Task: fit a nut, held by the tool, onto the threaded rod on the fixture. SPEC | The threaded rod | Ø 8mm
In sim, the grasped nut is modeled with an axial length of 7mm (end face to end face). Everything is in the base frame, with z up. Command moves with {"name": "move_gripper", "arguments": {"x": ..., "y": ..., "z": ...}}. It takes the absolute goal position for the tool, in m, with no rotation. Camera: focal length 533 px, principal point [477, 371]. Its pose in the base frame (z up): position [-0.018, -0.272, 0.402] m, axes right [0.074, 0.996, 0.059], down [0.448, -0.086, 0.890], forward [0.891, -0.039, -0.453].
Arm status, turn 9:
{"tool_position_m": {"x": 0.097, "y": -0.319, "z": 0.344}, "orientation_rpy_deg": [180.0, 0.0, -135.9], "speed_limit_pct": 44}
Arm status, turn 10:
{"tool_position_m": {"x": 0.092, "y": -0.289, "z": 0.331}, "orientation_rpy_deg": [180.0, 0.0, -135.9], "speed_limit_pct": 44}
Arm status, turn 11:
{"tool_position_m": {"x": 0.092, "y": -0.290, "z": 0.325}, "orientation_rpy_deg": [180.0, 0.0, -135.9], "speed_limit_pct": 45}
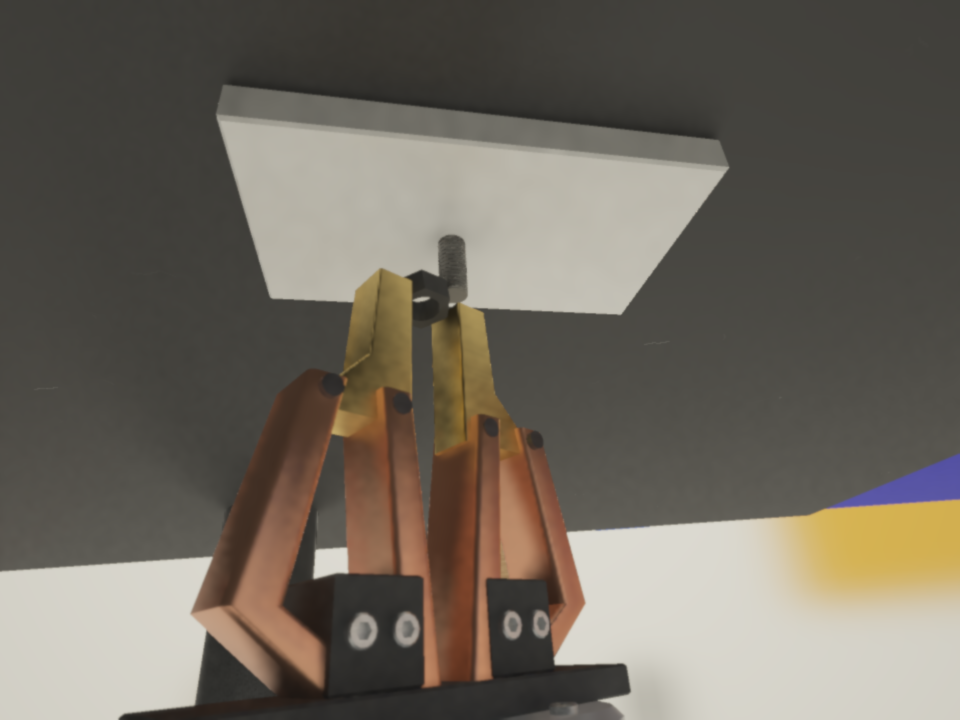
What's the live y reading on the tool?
-0.290

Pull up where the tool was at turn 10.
{"x": 0.092, "y": -0.289, "z": 0.331}

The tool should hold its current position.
{"name": "move_gripper", "arguments": {"x": 0.092, "y": -0.290, "z": 0.325}}
